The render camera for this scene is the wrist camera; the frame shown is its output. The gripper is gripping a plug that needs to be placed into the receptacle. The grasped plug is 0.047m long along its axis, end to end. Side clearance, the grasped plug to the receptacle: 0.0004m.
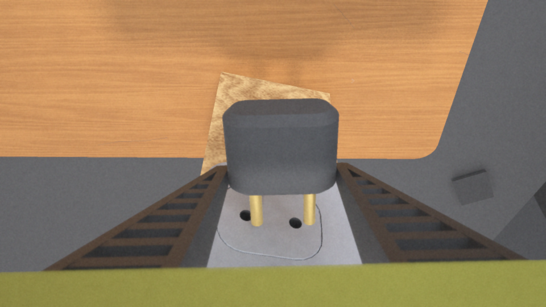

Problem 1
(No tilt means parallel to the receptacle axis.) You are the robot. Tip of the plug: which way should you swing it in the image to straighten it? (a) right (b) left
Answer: b
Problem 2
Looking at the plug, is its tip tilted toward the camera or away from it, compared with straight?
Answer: toward
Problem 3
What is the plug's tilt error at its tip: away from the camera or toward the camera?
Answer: The tip is off by 10° toward the camera.
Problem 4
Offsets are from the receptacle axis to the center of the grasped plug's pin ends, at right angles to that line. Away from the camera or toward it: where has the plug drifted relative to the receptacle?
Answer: Toward it
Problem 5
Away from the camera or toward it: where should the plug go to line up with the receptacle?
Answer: Away from it
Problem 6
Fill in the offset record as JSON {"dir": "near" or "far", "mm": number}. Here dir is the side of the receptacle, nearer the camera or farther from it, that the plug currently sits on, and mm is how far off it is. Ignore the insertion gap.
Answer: {"dir": "near", "mm": 2.8}
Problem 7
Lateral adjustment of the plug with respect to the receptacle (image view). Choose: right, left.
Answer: Left
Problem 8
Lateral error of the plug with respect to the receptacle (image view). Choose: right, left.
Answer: Right
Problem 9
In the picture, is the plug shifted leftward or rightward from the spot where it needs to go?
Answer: It's shifted rightward.
